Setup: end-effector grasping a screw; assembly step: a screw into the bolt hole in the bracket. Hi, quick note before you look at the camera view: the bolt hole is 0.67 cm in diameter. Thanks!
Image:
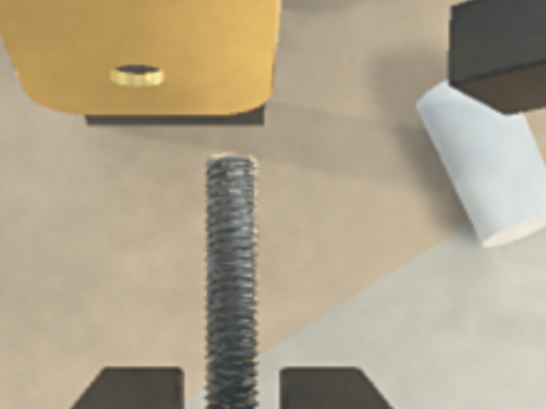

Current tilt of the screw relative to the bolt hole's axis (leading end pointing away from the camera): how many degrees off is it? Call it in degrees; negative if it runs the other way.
0

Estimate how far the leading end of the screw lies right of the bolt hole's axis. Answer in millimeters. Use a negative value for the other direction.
+11

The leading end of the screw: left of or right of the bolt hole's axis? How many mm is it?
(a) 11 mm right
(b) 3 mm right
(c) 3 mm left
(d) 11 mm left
a

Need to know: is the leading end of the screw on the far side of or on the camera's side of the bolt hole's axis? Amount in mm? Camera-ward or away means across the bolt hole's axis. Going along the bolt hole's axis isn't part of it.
4 mm to the camera's side

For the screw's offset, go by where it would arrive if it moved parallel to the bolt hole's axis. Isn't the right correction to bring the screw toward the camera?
No

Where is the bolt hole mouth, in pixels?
[137, 75]

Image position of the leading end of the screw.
[231, 161]

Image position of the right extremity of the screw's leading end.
[257, 161]

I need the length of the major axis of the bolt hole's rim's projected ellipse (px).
57

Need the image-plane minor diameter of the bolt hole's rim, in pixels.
22

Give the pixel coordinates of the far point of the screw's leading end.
[230, 169]

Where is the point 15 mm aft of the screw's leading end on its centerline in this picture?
[231, 293]

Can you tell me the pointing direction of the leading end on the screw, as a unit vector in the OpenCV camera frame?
[0.00, -0.96, 0.29]

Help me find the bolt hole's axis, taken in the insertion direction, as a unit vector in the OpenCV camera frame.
[0.00, -0.96, 0.29]

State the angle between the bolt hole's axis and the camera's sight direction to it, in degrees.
68

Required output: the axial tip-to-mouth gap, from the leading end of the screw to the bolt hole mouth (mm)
12

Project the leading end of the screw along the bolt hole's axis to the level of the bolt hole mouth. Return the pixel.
[231, 62]
